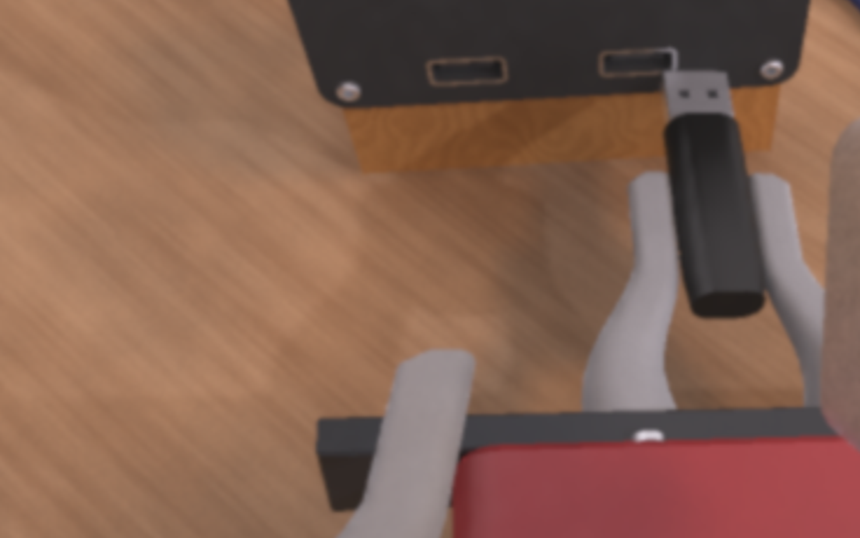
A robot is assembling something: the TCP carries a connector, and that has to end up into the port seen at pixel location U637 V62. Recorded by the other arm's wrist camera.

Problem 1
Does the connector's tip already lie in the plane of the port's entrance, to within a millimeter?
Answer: yes
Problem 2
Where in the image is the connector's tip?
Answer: (692, 78)
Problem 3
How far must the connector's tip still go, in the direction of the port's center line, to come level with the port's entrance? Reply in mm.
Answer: 0 mm
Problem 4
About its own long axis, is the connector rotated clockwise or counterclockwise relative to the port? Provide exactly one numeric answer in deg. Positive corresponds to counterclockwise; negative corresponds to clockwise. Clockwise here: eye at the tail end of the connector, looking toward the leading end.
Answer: -7
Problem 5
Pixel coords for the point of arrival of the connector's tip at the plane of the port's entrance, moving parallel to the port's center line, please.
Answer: (692, 77)
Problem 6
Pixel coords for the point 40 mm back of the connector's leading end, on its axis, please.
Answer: (720, 257)
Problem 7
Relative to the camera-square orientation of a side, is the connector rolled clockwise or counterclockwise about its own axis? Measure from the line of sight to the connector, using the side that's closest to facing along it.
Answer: clockwise
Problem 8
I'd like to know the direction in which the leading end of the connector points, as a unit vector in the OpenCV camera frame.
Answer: [-0.11, -0.86, 0.50]
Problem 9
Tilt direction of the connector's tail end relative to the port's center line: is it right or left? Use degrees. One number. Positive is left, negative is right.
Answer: -1
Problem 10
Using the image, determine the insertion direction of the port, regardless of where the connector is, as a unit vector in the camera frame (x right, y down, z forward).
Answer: [-0.10, -0.86, 0.50]
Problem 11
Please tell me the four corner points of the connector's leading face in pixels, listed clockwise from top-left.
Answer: (662, 70), (726, 71), (722, 87), (659, 86)
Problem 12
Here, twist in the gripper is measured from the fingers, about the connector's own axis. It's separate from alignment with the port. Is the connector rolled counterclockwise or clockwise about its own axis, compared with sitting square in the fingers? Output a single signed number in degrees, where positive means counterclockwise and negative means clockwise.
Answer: 0
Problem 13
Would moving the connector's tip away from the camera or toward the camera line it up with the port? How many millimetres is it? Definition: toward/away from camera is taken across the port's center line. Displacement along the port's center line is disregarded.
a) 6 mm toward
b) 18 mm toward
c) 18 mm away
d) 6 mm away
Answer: a
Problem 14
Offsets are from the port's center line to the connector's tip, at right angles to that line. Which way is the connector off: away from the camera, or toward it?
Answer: away
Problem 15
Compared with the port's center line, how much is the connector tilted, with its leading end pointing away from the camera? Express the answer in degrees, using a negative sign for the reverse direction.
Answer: 0
